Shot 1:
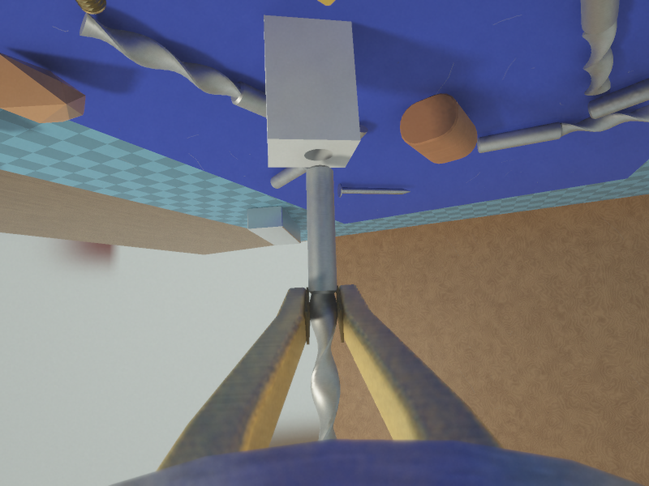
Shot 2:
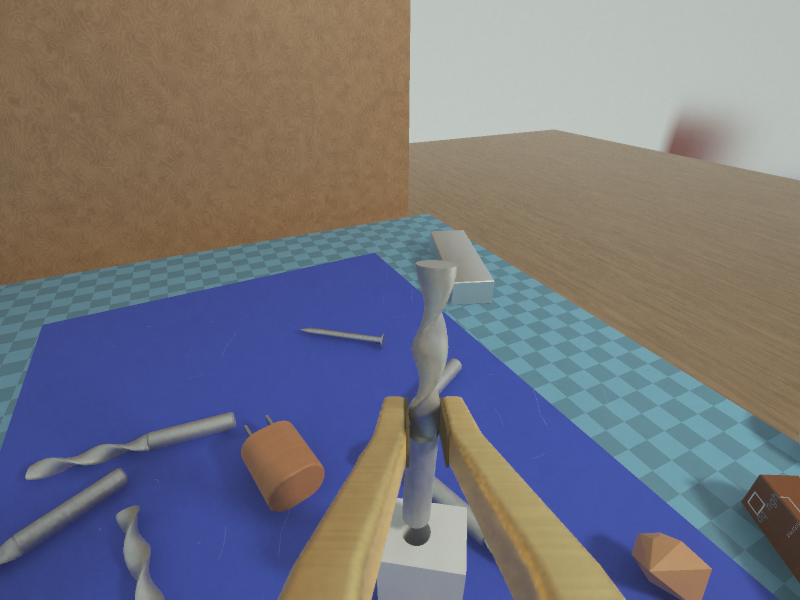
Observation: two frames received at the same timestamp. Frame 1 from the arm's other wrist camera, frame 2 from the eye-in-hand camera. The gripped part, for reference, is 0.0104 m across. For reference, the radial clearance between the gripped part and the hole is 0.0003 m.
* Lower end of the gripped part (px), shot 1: (319,169)
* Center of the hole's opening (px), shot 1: (318,155)
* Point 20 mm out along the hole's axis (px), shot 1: (321,206)
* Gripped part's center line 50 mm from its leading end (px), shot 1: (323,301)
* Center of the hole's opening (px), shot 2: (416,531)
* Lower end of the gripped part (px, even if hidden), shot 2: (416,516)
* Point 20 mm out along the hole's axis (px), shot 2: (417,498)
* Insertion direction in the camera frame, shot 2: [0.00, 0.86, 0.51]
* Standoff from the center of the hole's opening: 4.3 mm
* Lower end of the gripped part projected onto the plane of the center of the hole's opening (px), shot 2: (415,523)
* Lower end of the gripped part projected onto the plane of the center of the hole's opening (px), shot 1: (318,158)

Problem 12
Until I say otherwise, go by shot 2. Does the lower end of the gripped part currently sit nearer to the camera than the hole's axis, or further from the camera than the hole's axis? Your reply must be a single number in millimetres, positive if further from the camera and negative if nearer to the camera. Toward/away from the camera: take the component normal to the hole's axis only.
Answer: 3.0

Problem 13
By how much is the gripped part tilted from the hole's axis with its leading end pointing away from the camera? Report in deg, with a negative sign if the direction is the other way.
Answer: 0

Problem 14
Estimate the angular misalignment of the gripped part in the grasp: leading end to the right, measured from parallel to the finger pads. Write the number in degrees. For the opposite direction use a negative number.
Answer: -2

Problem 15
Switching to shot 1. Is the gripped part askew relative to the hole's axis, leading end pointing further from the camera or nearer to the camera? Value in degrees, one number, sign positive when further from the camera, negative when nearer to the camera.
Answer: 0

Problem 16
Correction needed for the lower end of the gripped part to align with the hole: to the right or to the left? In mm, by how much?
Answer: 0.0 mm

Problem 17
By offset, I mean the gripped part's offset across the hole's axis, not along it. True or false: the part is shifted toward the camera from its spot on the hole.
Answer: False

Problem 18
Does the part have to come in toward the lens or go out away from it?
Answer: in
